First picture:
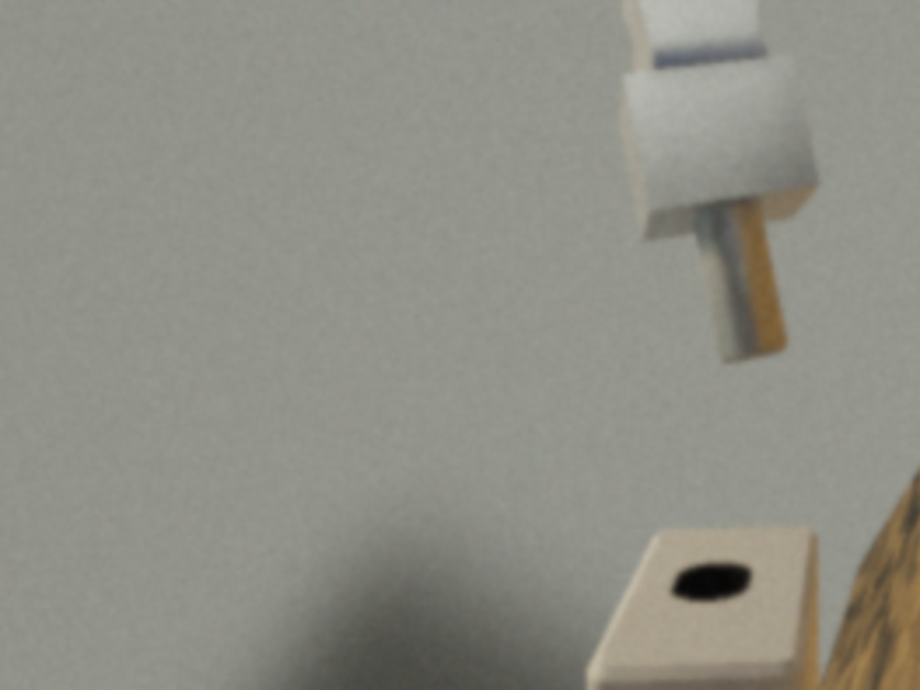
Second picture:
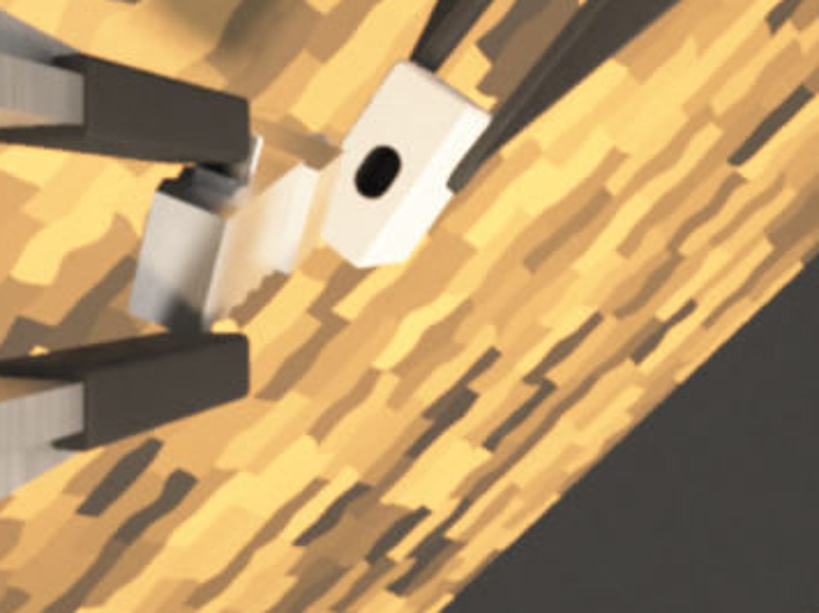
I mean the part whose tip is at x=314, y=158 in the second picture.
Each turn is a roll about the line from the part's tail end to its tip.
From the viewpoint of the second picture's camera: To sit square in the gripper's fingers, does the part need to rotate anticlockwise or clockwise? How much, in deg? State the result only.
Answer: 22 degrees anticlockwise
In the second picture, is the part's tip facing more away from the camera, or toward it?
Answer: away
